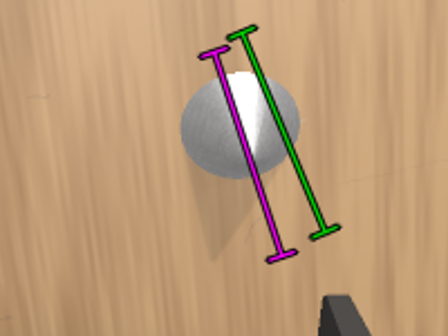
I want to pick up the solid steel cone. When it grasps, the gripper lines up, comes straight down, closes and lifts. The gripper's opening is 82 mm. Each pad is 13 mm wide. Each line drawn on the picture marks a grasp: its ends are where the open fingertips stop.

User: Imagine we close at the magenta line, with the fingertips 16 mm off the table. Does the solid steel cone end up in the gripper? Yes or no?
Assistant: No
